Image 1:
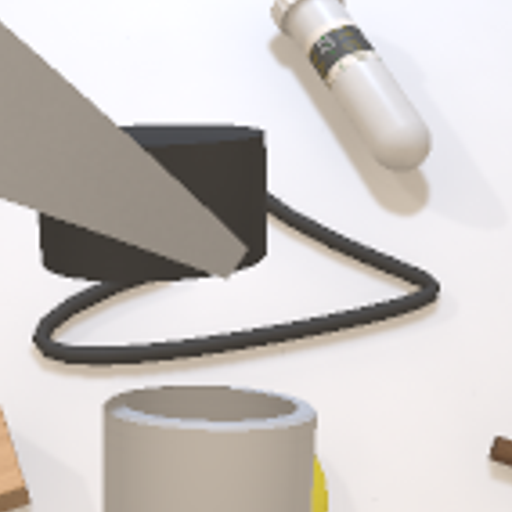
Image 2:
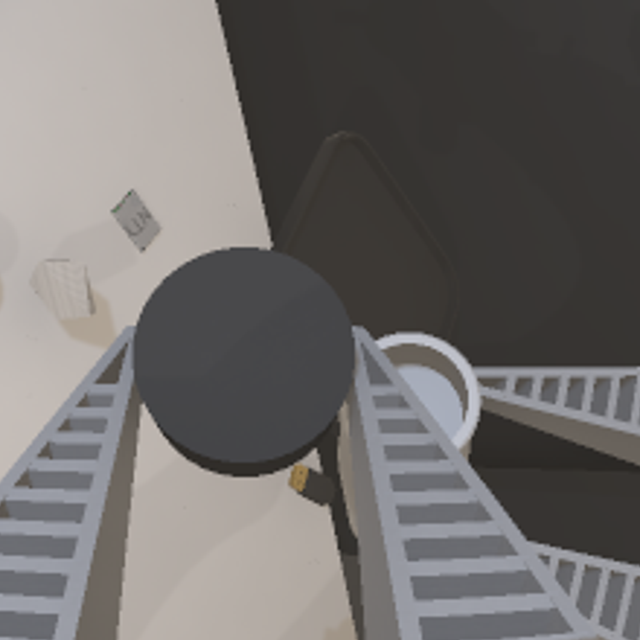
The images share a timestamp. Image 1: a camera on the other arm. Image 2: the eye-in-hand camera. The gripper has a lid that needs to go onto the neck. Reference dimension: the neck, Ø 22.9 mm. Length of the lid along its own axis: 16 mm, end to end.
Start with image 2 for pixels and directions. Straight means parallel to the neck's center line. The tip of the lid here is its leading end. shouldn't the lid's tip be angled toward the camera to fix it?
yes

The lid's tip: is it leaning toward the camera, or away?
away

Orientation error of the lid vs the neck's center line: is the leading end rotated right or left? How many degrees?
Left, 7°
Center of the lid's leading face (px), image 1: (154, 256)
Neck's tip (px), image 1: (210, 403)
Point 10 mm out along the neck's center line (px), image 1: (213, 310)
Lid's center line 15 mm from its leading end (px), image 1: (149, 139)
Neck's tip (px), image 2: (409, 398)
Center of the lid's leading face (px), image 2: (244, 379)
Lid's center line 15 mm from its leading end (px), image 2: (243, 352)
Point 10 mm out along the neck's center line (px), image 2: (411, 378)
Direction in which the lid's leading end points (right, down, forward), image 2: [0.02, 0.33, 0.94]
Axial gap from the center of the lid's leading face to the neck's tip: 14.4 mm
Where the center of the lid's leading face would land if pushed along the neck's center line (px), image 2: (258, 409)
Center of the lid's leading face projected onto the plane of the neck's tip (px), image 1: (151, 368)

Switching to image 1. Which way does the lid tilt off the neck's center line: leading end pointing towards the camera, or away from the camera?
Away

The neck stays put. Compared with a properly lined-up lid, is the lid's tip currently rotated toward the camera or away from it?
The tip is rotated 9° away from the camera.
